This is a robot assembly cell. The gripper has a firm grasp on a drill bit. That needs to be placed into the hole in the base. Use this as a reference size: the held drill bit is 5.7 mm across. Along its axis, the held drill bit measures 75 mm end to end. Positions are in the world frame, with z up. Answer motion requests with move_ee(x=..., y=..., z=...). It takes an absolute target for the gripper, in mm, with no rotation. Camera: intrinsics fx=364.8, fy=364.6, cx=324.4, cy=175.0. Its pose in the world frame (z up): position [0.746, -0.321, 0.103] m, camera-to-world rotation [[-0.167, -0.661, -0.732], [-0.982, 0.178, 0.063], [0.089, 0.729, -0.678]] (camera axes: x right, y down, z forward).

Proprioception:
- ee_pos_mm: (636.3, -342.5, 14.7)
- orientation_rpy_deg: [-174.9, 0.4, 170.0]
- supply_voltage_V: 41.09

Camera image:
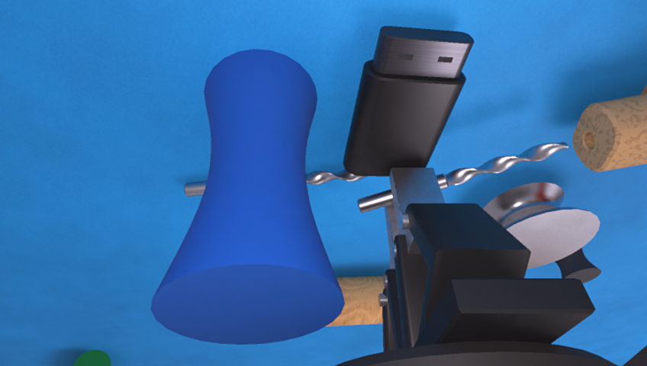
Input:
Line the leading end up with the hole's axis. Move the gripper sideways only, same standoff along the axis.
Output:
move_ee(x=633.0, y=-342.5, z=11.8)
